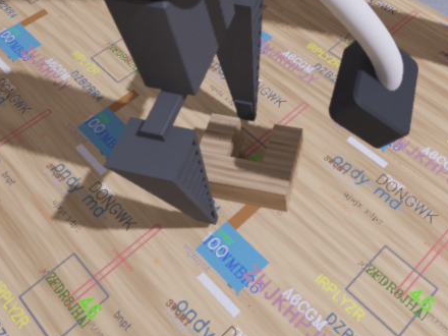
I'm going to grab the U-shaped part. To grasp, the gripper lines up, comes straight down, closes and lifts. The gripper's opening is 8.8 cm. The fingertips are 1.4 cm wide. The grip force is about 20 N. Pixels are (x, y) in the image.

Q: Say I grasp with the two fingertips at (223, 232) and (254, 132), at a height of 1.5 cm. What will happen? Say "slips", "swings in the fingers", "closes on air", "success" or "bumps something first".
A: success
